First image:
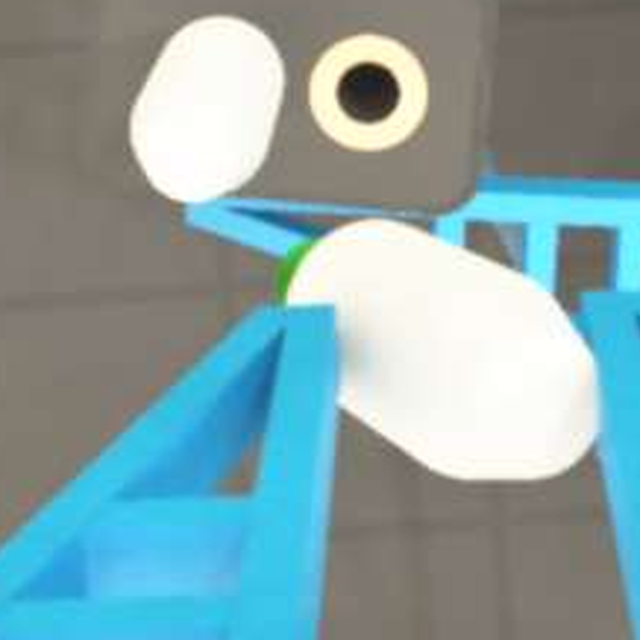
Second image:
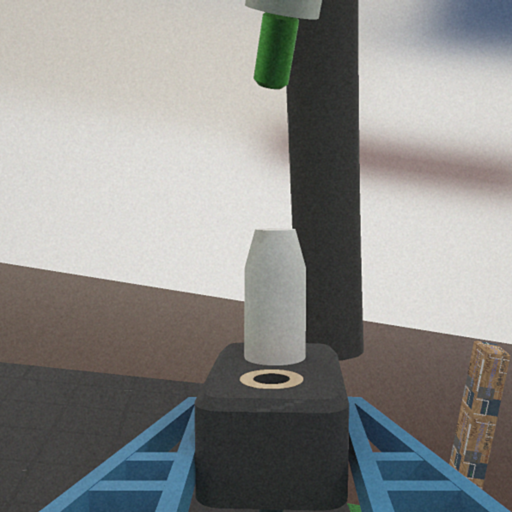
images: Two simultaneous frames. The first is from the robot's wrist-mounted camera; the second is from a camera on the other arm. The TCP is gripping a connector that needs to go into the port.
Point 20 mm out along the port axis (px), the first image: (361, 159)
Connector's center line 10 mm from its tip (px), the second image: (280, 18)
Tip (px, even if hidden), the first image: (311, 278)
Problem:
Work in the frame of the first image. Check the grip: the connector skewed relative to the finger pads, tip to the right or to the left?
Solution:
Left
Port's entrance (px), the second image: (271, 378)
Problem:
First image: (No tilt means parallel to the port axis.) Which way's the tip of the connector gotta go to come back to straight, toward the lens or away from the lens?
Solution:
Toward
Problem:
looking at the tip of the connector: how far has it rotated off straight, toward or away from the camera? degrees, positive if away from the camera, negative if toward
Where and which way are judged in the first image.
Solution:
+12°
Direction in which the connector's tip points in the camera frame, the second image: [-0.16, 0.87, 0.46]
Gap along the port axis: 46 mm
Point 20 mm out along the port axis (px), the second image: (271, 254)
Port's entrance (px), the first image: (368, 92)
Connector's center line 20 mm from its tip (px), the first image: (429, 343)
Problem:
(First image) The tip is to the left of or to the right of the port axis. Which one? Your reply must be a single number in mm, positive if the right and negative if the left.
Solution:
-2
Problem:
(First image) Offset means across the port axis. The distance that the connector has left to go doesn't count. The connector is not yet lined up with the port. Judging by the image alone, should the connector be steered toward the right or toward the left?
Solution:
Toward the right
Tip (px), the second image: (269, 86)
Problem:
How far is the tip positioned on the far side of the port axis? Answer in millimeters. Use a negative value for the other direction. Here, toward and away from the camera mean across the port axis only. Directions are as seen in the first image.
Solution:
0
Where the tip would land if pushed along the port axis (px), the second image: (269, 374)
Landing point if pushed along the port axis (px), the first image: (340, 94)
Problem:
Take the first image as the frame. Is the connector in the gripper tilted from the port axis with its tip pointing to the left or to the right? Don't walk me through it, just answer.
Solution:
Left
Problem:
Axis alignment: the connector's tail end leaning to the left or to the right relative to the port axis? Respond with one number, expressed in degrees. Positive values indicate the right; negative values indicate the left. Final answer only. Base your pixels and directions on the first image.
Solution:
+21
